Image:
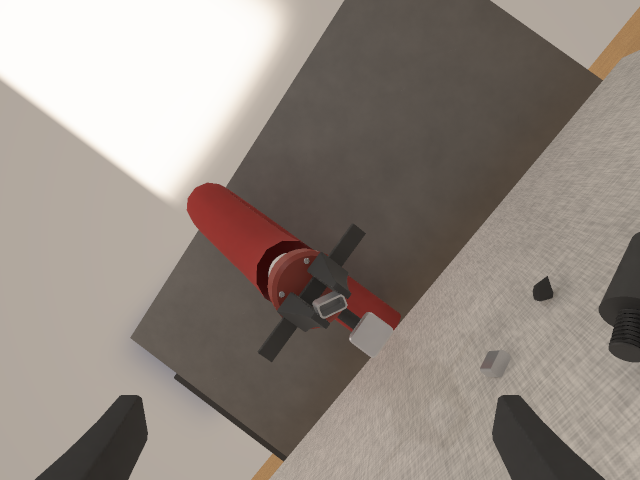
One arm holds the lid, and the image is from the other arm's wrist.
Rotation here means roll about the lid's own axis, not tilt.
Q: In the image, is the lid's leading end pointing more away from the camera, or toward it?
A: toward
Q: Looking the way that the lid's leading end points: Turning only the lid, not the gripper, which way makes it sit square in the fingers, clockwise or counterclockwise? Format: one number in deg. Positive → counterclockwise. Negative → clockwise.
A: -30
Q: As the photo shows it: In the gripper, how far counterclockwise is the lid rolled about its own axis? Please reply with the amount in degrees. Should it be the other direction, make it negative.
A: -30
